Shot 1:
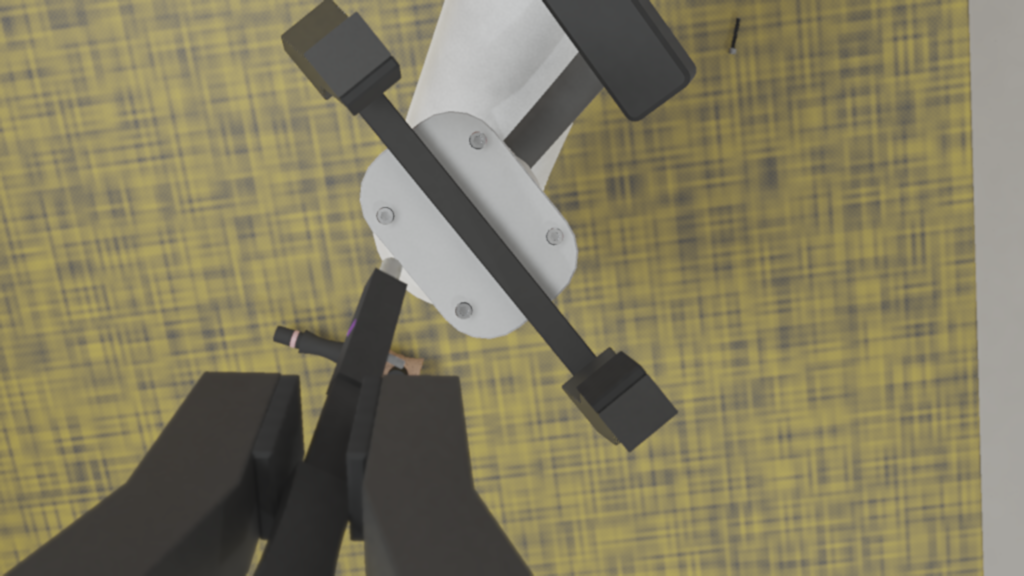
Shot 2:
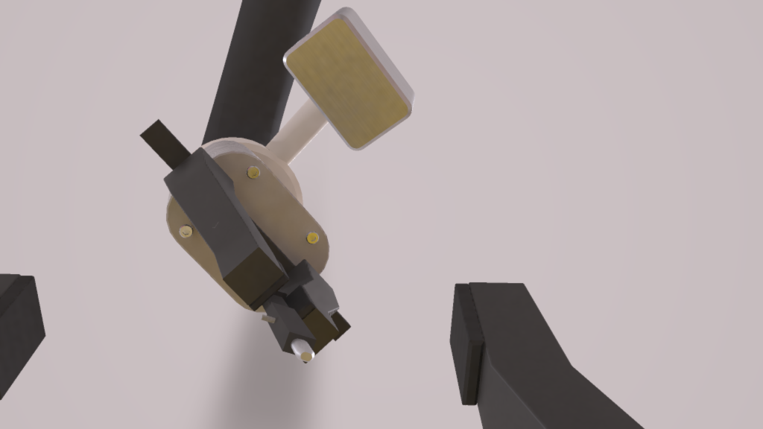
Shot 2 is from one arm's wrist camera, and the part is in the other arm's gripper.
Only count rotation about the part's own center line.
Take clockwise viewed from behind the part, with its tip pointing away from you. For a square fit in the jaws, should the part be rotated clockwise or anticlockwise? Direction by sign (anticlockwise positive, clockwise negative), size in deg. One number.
28

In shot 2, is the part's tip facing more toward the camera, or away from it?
toward

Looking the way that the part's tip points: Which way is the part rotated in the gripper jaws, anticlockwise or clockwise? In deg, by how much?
clockwise, 28°
